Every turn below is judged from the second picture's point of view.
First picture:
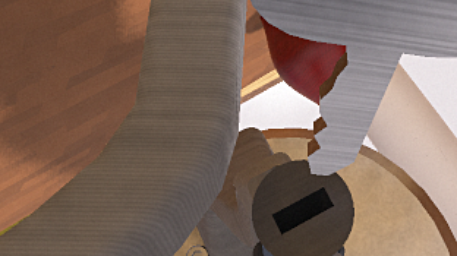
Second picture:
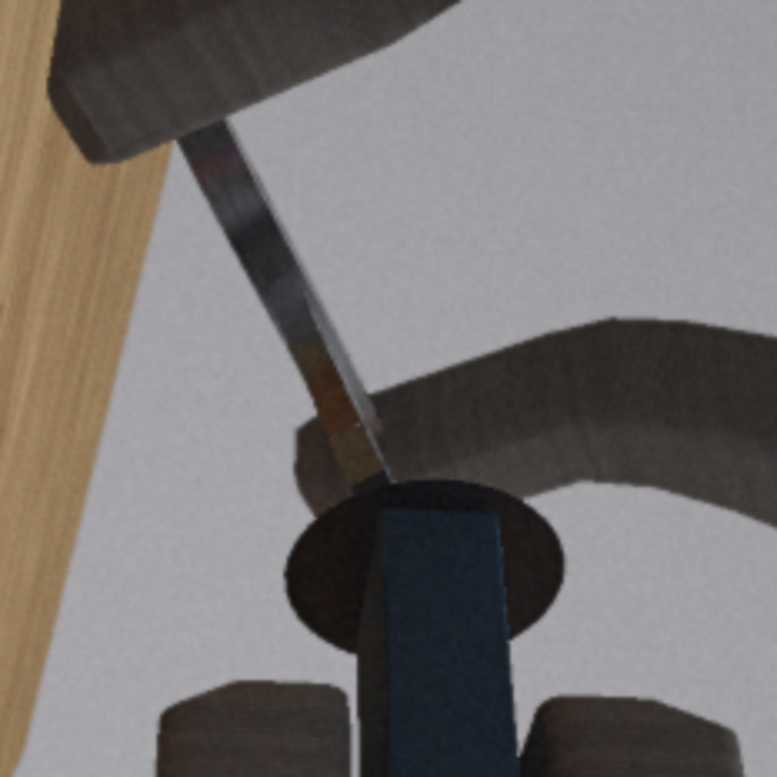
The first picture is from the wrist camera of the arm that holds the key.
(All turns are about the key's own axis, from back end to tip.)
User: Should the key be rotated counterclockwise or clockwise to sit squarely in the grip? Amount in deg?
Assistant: Counterclockwise, 1.1°
